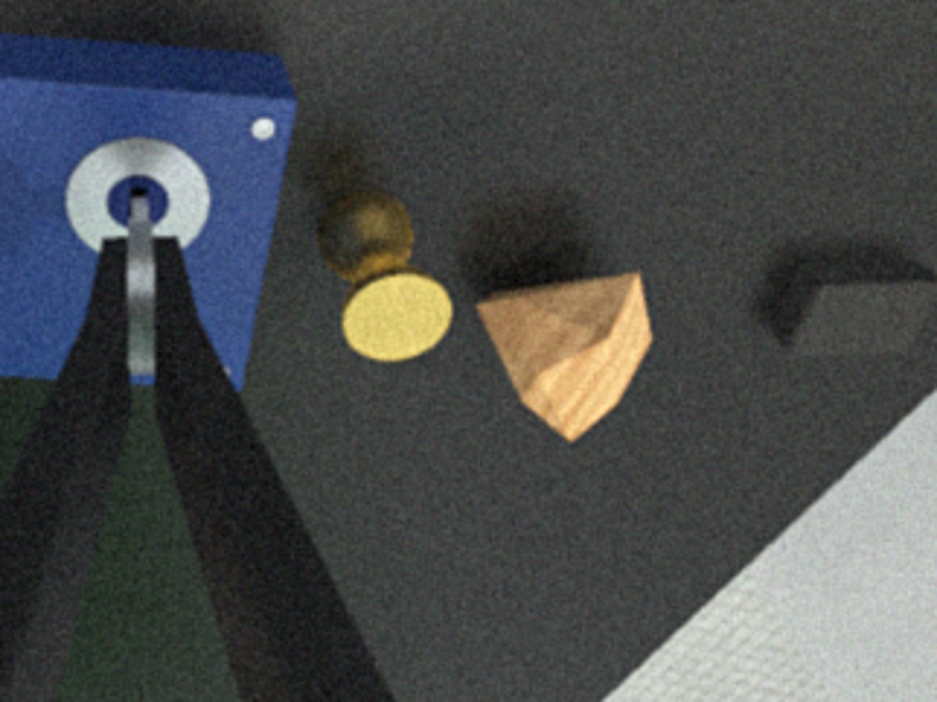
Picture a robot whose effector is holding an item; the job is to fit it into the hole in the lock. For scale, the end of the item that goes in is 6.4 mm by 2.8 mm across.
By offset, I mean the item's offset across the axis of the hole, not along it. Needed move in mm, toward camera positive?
-1.6 mm
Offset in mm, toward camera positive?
1.6 mm
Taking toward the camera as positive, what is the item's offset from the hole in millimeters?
1.6 mm
